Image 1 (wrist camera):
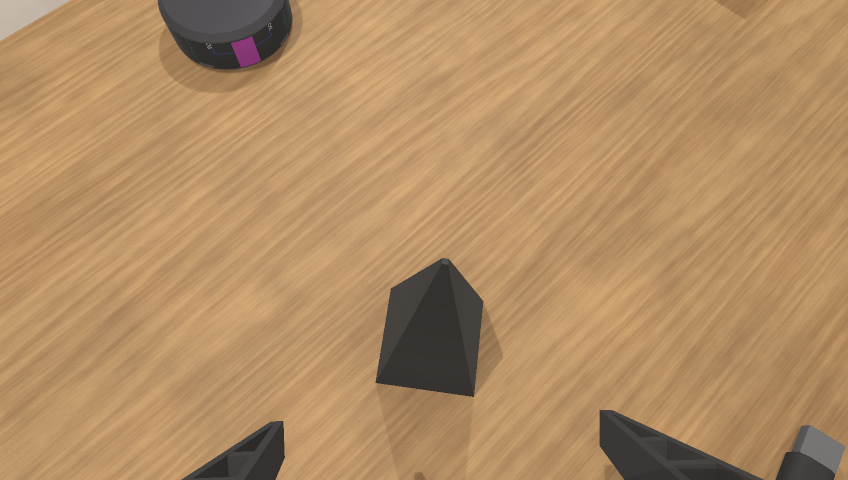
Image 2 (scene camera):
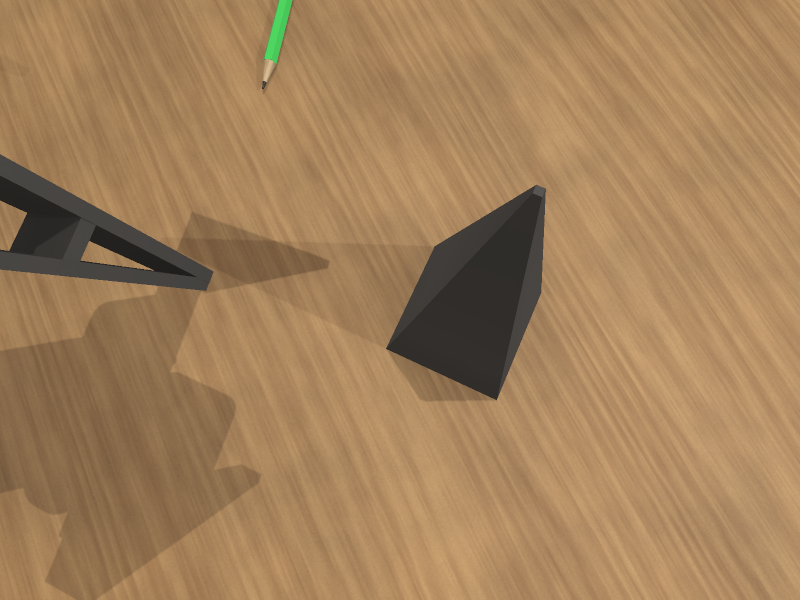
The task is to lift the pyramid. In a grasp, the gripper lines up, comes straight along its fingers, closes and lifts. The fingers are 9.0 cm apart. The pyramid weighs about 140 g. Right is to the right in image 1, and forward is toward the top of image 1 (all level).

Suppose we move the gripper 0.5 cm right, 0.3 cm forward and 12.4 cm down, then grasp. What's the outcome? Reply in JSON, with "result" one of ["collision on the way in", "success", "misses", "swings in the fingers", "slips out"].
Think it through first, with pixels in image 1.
Open fingertips: (348, 442) and (530, 436)
Their height above the table: 3.3 cm
Way in: clear.
Between the pads: nothing. They close 3.3 cm to the side of it.
Answer: {"result": "misses"}

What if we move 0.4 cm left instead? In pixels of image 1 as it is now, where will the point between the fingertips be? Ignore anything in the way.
(430, 432)
